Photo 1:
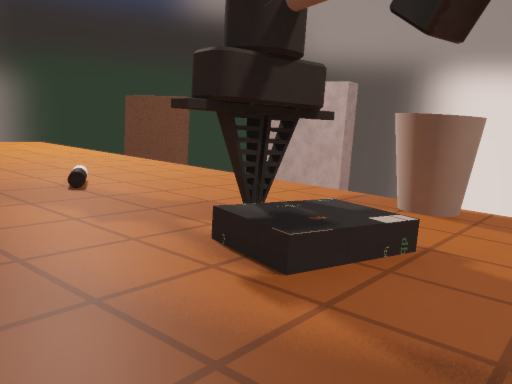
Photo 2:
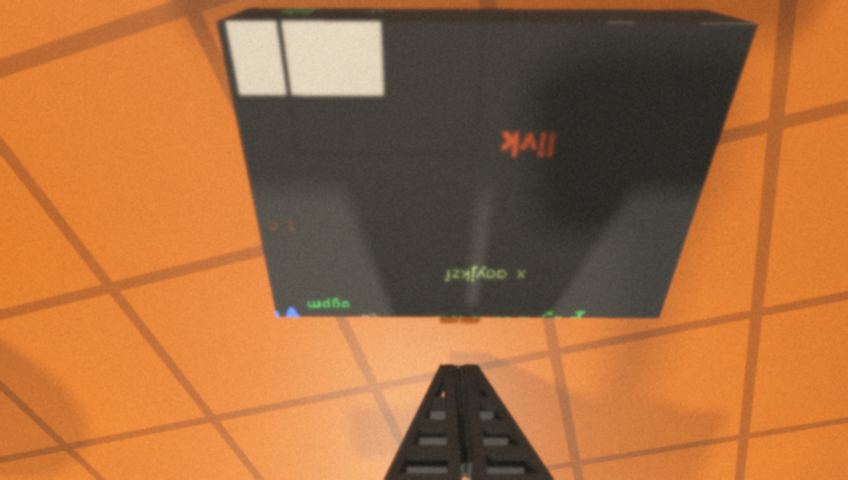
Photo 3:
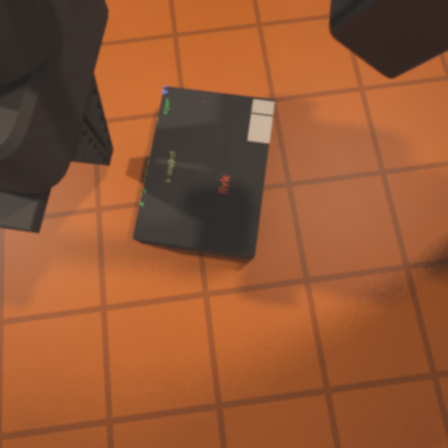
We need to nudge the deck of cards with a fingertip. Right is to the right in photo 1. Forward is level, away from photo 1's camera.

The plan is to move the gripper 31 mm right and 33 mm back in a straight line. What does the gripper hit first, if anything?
The deck of cards
